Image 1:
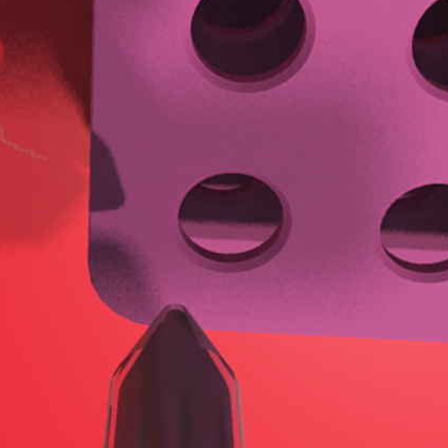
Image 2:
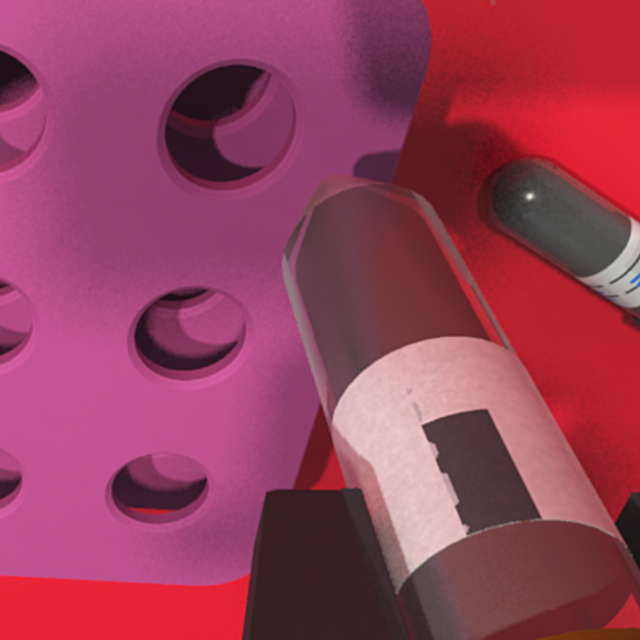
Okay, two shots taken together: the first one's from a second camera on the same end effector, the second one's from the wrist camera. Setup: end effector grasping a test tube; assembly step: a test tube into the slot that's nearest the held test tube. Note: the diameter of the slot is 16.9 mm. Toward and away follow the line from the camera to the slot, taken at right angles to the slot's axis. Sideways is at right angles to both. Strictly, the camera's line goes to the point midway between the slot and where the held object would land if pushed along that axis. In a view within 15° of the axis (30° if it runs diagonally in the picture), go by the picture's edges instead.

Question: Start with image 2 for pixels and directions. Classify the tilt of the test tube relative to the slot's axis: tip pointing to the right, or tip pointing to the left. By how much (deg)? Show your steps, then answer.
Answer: Tip at [332, 189]
50 mm back along its center line: [464, 497]
If it were straight, that would be at [458, 497]
The difference has a component of 5.6 px to the right
At about 13.92 px/mm, that's 5.6 / 13.92 = 0.4 mm
Its rear end leans asin(0.4 / 50) = 0° that way
Final answer: 0°
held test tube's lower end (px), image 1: [175, 315]
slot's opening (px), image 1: [231, 222]
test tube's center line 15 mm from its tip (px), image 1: [174, 397]
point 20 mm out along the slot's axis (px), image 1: [240, 306]
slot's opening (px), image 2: [231, 134]
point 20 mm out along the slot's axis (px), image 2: [252, 209]
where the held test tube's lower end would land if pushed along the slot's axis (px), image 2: [303, 118]
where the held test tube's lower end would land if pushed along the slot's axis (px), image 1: [174, 234]

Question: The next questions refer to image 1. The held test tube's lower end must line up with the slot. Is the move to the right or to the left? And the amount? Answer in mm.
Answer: 9.0 mm right

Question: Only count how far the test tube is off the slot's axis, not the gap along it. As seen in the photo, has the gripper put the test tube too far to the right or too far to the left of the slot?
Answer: It has put it too far to the left.
